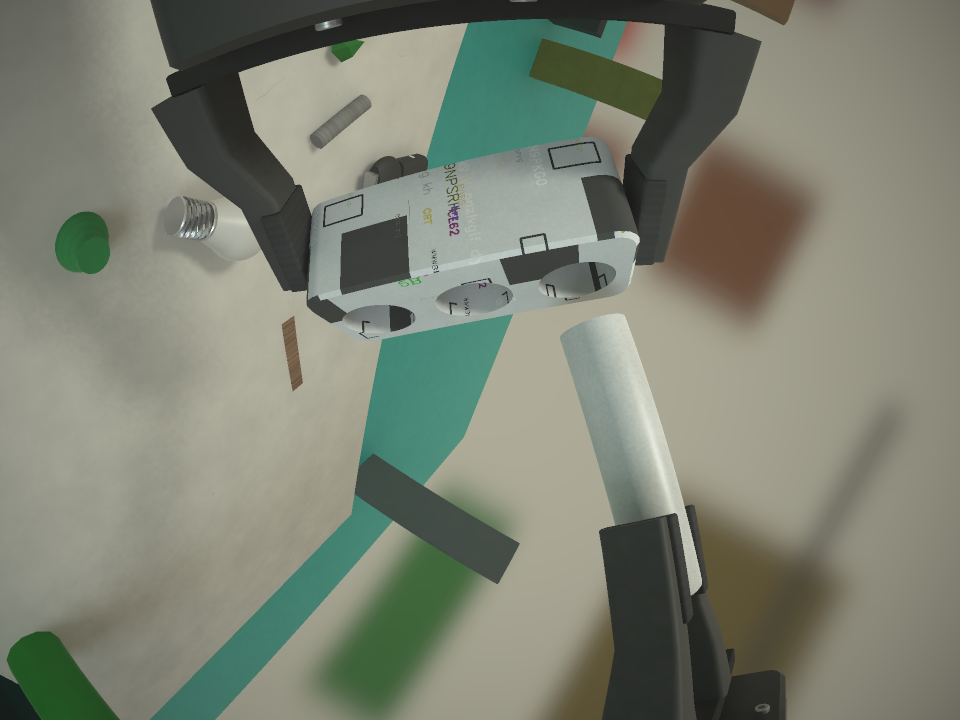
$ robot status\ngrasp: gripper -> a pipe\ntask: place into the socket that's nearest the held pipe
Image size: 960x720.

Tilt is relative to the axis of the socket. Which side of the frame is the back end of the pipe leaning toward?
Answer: Right
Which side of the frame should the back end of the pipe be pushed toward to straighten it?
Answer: Left
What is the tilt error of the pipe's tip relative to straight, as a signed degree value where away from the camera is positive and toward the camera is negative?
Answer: -4°
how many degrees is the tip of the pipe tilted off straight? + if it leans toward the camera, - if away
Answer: +4°
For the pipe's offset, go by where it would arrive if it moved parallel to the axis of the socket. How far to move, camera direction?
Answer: 3.6 mm toward the camera.
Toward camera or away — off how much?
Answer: 3.6 mm away from the camera.
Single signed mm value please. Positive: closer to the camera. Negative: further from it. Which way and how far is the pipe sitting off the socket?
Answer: -3.6
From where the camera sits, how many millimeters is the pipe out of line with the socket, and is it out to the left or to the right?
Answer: 1.4 mm, to the right
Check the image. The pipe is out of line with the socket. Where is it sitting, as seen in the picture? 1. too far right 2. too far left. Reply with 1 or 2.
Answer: 1
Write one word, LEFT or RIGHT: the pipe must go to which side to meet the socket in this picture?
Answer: LEFT
